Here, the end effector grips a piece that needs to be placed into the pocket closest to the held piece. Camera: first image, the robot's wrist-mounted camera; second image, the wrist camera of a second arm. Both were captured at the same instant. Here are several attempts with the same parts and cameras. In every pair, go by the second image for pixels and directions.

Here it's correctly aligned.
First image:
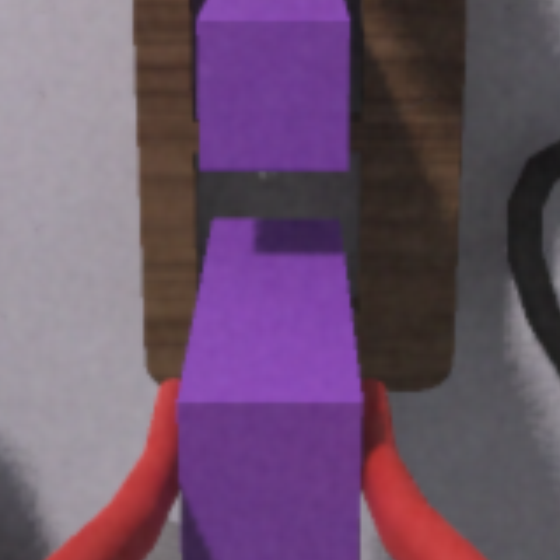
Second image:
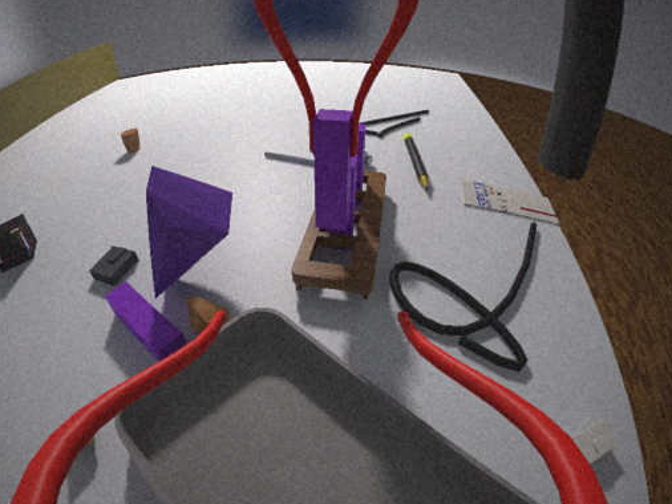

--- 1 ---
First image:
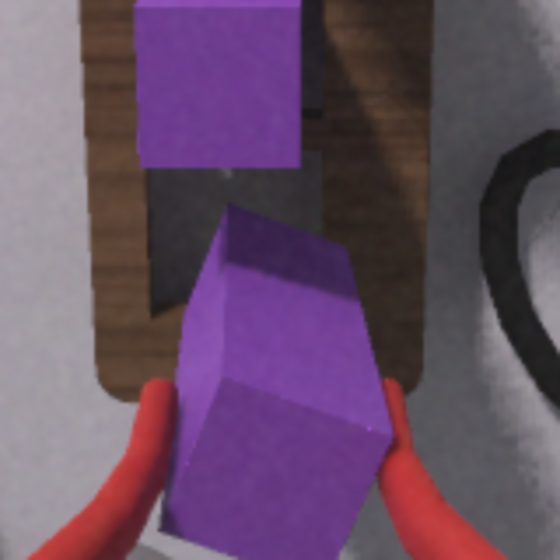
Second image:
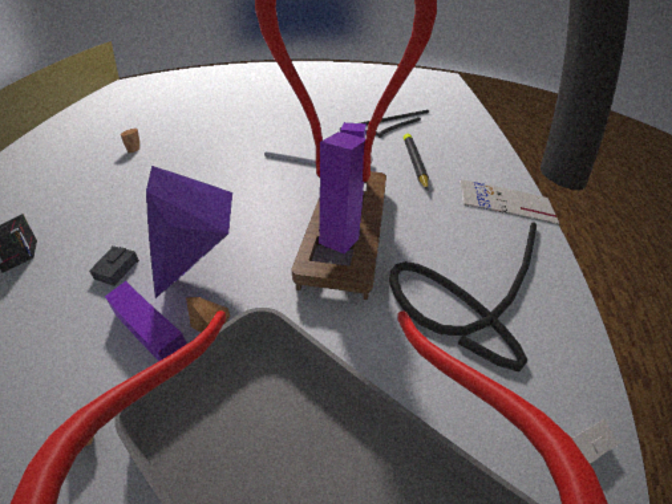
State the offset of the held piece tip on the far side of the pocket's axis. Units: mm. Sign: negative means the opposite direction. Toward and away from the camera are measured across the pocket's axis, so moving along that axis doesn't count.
-4

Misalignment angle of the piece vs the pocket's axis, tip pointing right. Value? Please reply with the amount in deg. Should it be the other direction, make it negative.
-1

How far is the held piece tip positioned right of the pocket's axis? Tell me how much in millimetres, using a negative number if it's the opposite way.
4

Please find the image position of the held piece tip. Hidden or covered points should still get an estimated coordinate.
(339,241)

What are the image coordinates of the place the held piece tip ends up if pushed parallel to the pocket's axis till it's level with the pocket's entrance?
(338,254)

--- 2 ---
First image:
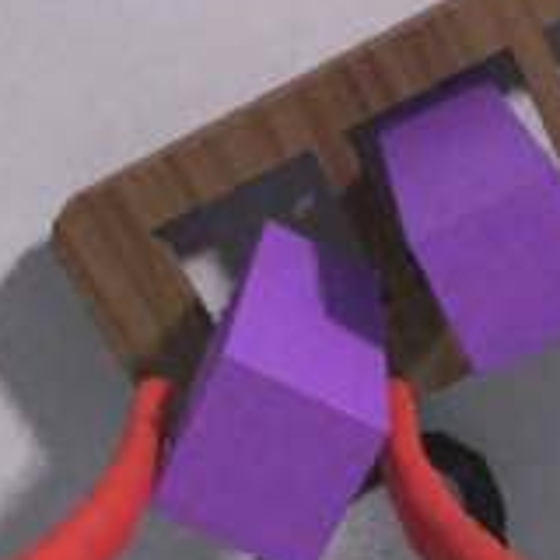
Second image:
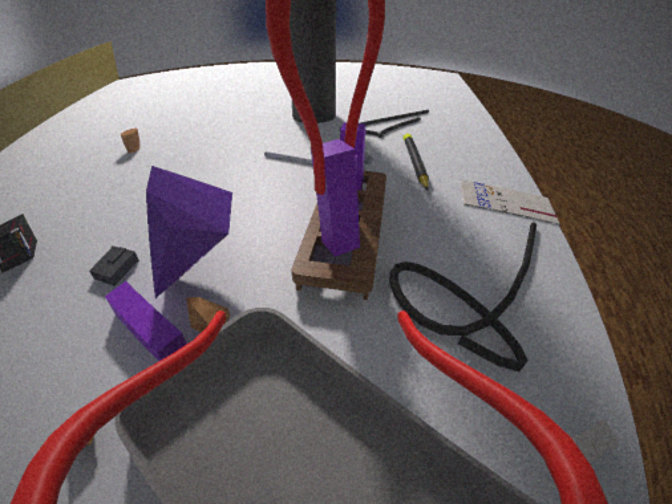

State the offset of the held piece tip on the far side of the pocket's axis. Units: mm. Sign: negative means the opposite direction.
1

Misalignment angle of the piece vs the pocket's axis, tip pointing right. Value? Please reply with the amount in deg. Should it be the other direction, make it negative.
5

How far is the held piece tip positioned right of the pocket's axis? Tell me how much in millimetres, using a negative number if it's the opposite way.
5

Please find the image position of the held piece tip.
(340,244)

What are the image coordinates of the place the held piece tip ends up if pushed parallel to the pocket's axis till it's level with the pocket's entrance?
(340,249)

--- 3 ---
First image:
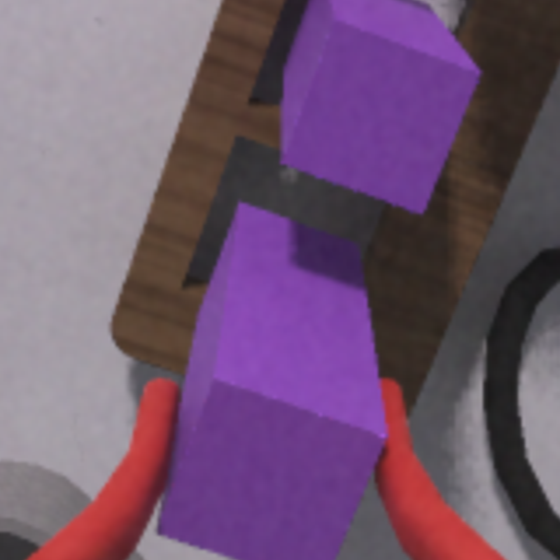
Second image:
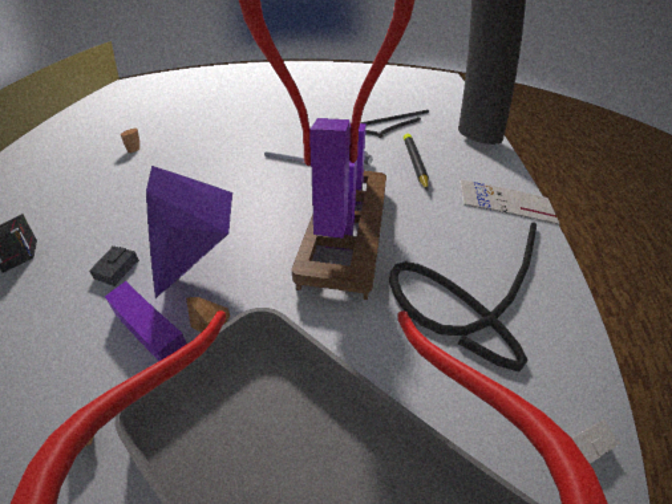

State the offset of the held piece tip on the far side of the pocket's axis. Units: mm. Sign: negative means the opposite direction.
-1

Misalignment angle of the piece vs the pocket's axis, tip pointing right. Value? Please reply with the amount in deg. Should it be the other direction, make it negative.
0

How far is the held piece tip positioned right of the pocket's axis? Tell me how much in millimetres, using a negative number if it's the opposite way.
-1

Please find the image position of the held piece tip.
(330,227)

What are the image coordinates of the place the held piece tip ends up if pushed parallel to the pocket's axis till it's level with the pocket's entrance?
(330,250)
